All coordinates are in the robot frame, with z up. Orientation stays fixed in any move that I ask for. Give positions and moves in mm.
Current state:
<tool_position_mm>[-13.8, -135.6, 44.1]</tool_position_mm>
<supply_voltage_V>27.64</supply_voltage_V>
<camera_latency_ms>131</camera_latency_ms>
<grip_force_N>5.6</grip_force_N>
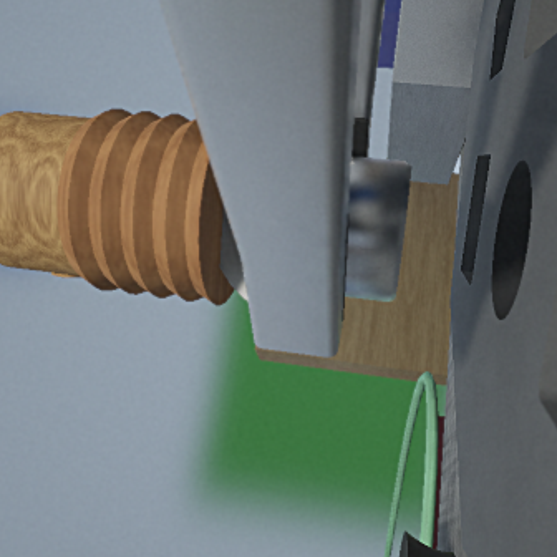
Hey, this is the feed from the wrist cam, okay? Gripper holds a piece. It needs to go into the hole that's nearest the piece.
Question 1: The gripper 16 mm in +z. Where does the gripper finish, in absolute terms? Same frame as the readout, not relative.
[-13.8, -135.6, 60.1]
